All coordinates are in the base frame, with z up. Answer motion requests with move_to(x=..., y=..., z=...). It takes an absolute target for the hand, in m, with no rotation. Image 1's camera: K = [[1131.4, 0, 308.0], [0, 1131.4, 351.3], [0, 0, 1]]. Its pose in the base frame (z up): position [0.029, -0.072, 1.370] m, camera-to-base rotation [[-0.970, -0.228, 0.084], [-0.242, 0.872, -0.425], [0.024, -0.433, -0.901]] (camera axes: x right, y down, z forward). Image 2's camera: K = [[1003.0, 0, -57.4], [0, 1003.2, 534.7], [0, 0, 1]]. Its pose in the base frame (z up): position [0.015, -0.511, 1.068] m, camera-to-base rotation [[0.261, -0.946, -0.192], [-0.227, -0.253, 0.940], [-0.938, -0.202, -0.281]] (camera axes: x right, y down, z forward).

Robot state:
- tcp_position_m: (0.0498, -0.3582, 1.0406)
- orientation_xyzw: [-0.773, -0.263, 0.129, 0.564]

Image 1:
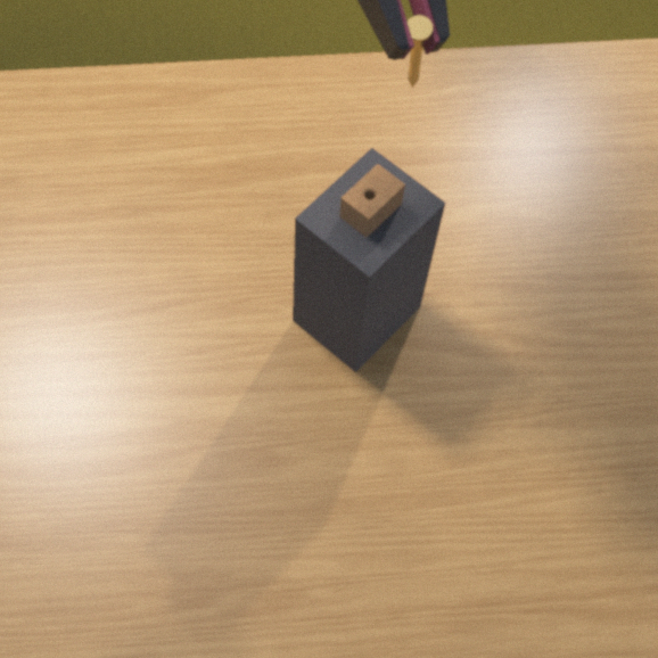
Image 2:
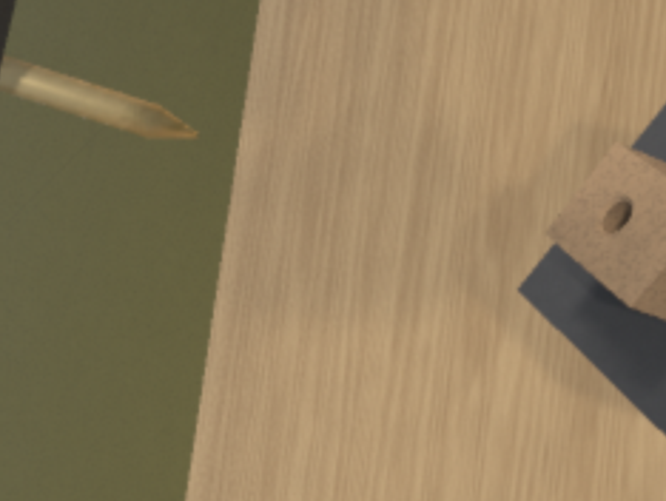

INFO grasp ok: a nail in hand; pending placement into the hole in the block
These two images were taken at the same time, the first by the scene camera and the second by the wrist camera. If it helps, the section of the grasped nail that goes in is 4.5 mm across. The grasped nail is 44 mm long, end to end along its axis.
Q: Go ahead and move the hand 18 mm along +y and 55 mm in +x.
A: move_to(x=0.1048, y=-0.3402, z=1.0406)
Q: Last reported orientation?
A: [-0.773, -0.263, 0.129, 0.564]
